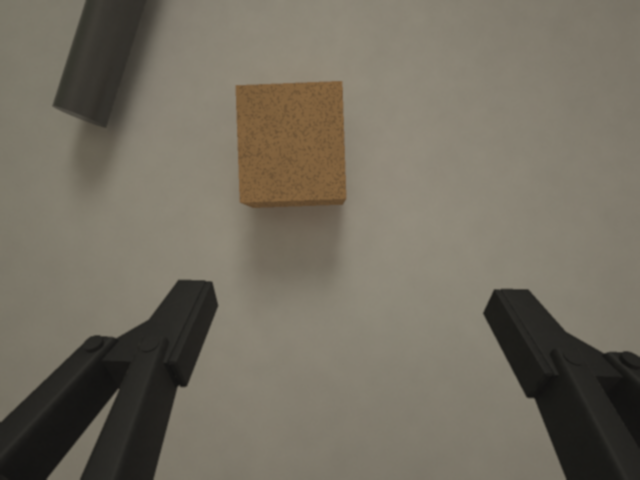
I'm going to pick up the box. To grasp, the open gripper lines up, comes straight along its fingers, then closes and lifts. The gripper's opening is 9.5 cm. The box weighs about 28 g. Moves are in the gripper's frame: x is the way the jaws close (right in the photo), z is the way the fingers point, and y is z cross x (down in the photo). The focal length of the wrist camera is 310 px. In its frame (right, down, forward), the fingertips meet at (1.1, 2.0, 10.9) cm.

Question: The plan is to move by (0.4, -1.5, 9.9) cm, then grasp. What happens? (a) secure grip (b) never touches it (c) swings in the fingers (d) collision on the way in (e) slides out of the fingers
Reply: d

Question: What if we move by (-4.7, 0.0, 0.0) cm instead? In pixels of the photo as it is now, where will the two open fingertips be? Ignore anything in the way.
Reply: (83, 289) and (351, 297)

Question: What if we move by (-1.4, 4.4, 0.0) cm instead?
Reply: (201, 364) and (420, 371)
